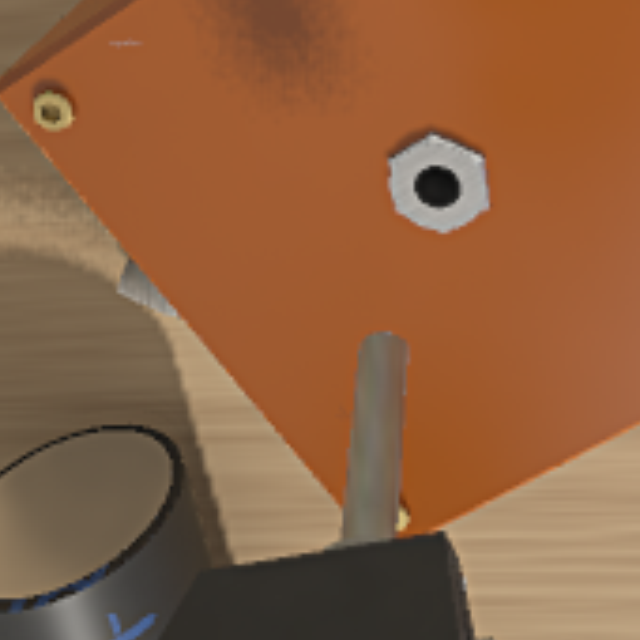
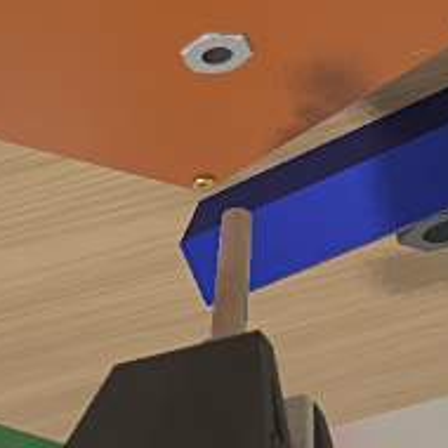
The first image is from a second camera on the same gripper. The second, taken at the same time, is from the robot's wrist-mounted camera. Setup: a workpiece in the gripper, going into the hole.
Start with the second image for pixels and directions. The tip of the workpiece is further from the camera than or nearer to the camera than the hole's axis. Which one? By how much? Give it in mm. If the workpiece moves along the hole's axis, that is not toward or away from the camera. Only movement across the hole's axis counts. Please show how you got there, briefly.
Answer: The second image: tip at [237, 213], hole at [217, 55]
The first image: tip at [384, 342], hole at [437, 186]
Let g be the gap along the axis, d the offset away from the second image's camera, and s the offset to the right in the second image
s ≈ 0.5 mm
In the second image it looks 20.4 mm out along the axis: 0.85 g + 0.53 d = 20.4
In the first image it looks 12.8 mm out along the axis: 0.54 g - 0.83 d + 0.12 s = 12.8
Solving: g = 23.9 mm, d = 0.2 mm
Final answer: further, 0.2 mm
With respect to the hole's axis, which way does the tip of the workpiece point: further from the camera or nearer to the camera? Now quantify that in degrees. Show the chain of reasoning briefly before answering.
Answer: If it were straight, the workpiece would be seen about 68° from end-on
It's seen about 53° from end-on
Its back end leans 68 - 53 = 15° nearer to the camera, so its tip points further from the camera
Final answer: further, 15 degrees
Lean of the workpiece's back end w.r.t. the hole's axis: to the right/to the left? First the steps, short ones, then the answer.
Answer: Tip at [237, 213]
10 mm back along its center line: [232, 286]
If it were straight, that would be at [246, 295]
The difference has a component of 13.3 px to the left
At about 8.41 px/mm, that's 13.3 / 8.41 = 1.6 mm
Its back end leans asin(1.6 / 10) = 9° that way, so its tip points to the right
Final answer: left
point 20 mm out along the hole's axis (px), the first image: [399, 314]
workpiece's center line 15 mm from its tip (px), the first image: [370, 523]
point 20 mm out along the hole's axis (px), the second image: [230, 184]
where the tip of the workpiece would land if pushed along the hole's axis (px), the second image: [220, 55]
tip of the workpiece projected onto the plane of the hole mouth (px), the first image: [433, 184]
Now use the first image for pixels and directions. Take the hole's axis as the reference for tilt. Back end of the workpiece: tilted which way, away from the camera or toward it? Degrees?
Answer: Away from the camera, 14°
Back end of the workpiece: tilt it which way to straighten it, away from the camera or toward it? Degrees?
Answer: Toward the camera, 14°
